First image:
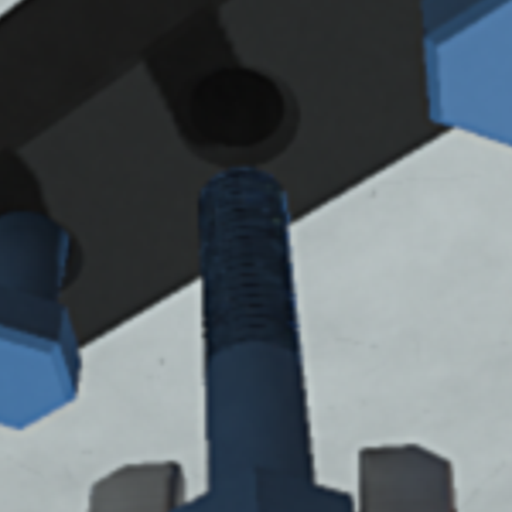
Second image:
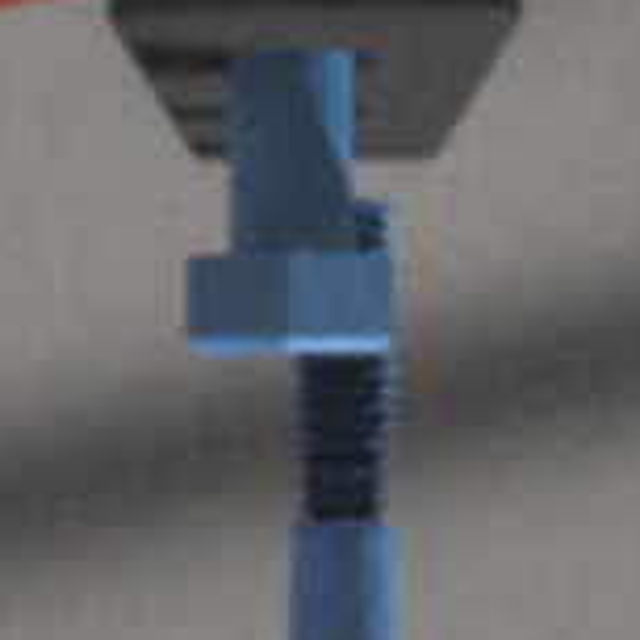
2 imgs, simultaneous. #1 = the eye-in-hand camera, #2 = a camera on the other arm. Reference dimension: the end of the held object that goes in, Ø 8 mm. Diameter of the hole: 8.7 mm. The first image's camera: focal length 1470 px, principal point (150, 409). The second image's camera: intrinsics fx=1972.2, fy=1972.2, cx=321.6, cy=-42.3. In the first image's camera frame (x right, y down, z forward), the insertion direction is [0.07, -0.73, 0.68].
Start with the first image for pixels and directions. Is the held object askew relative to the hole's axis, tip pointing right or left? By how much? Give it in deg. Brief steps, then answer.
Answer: Tip at (241, 201)
30 mm back along its center line: (258, 435)
If it were straight, that would be at (229, 454)
The difference has a component of 27.5 px right
At about 13.5 px/mm, that's 27.5 / 13.5 = 2.0 mm
Its back end leans asin(2.0 / 30) = 4° that way, so its tip points left
Final answer: left, 4°
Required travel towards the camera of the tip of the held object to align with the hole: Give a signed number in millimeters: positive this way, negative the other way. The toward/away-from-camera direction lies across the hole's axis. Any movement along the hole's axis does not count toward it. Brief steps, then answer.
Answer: The first image: tip at (241, 201), hole at (236, 117)
The second image: tip at (343, 205), hole at (294, 114)
Let g be the gap along the axis, d the offset away from the first image's camera, and s the offset to the right in the first image
s ≈ 0.9 mm
In the first image it looks 7.3 mm out along the axis: 0.58 g + 0.81 d = 7.3
In the second image it looks 7.0 mm out along the axis: 0.99 g + 0.08 d - 0.09 s = 7.0
Solving: g = 6.8 mm, d = 4.1 mm
Final answer: 4.1
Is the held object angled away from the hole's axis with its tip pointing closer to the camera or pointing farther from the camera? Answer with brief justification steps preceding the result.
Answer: Tip at (241, 201)
30 mm back along its center line: (258, 435)
If it were straight, that would be at (229, 454)
The difference has a component of 18.6 px closer to the camera
At about 9.02 px/mm, that's 18.6 / 9.02 = 2.1 mm
Its back end leans asin(2.1 / 30) = 4° that way, so its tip points farther from the camera
Final answer: farther
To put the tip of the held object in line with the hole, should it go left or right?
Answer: left
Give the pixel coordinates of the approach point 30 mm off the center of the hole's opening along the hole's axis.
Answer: (222, 350)
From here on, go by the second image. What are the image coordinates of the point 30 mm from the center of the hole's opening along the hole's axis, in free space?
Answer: (294, 520)
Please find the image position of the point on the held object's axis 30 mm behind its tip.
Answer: (342, 617)
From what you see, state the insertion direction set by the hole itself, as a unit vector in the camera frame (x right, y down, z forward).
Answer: [0.00, -0.98, 0.20]
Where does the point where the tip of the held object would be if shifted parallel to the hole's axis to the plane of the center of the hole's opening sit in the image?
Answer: (342, 117)
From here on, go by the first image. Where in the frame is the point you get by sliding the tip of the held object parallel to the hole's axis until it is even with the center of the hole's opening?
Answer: (244, 154)
